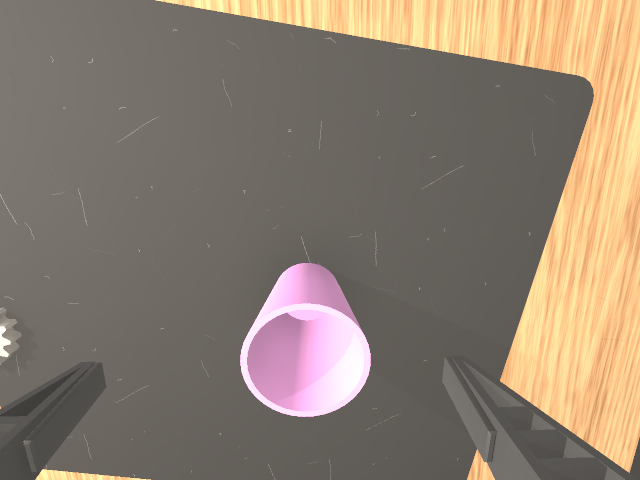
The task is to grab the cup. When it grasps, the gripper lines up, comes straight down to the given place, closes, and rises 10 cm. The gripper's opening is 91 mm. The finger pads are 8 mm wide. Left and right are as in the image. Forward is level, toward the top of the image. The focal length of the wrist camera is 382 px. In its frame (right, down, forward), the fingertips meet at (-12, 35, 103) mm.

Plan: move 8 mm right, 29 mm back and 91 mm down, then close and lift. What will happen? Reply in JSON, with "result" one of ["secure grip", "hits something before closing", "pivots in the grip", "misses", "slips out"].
{"result": "slips out"}
